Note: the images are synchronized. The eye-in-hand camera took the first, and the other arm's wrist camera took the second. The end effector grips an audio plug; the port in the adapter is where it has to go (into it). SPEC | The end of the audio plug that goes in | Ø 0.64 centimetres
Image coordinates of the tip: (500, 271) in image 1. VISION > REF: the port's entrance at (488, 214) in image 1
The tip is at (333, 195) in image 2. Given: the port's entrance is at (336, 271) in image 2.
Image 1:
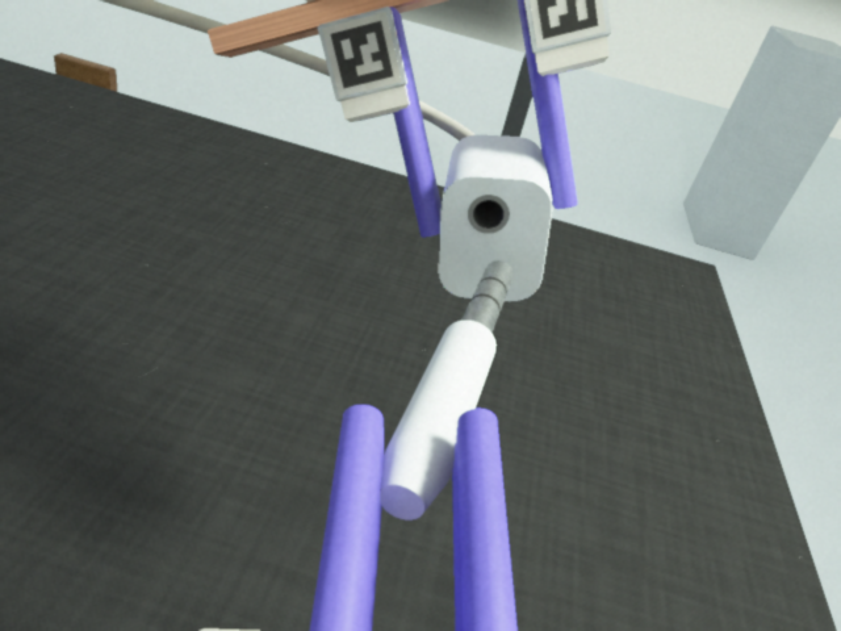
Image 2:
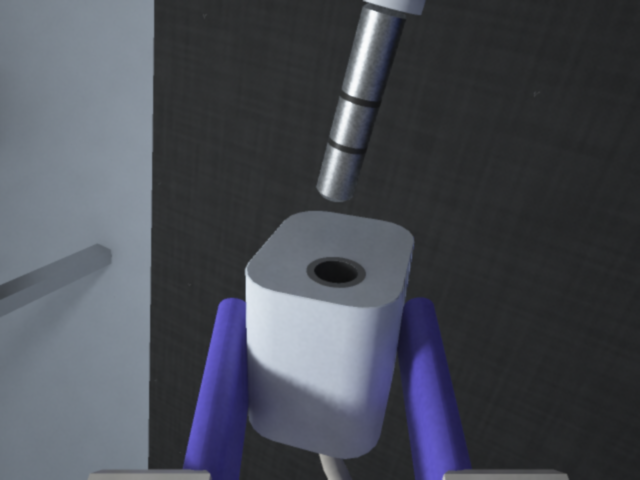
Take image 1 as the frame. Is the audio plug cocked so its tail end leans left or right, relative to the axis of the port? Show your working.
Tip at (500, 271)
50 mm back along its center line: (440, 410)
If it were straight, that would be at (500, 422)
The difference has a component of 60.0 px left
At about 6.35 px/mm, that's 60.0 / 6.35 = 9.4 mm
Its tail end leans asin(9.4 / 50) = 11° that way, so its tip points right
Answer: left

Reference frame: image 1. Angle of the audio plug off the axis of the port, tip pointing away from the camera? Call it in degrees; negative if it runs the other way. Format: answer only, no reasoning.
1

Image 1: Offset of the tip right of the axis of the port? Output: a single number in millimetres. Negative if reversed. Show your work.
Tip at (500, 271), port at (488, 214)
Gap along the axis ≈ 8.8 mm
Pushed straight in, it lands at (500, 253)
Its miss has a component of 12.2 px right
Scale that way ≈ 4.36 px/mm
Offset = 12.2 / 4.36 = 2.8 mm
Answer: 2.8

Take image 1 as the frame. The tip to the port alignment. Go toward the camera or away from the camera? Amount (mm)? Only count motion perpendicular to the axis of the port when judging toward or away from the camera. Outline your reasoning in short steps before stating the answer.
Image 1: tip at (500, 271), port at (488, 214)
Image 2: tip at (333, 195), port at (336, 271)
Let g be the gap along the axis, d the offset away from image 1's camera, and s the offset to the right in image 1
s ≈ 2.8 mm
In image 1 it looks 12.5 mm out along the axis: 0.39 g + 0.92 d - 0.02 s = 12.5
In image 2 it looks 12.8 mm out along the axis: 0.86 g + 0.51 d + 0.07 s = 12.8
Solving: g = 8.8 mm, d = 9.9 mm
Answer: toward, 9.9 mm
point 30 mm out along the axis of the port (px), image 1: (486, 278)
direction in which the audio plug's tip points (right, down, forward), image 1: [0.29, -0.50, 0.82]
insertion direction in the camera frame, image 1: [0.10, -0.53, 0.84]
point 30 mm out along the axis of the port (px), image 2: (351, 74)
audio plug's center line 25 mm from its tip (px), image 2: (376, 42)
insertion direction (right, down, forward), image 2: [-0.05, 0.89, 0.45]
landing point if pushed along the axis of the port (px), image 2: (330, 241)

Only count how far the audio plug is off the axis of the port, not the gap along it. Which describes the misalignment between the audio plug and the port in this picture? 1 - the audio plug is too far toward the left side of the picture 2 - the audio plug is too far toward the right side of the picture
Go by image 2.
1

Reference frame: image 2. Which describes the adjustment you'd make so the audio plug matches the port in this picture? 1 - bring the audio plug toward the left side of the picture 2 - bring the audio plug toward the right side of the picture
2
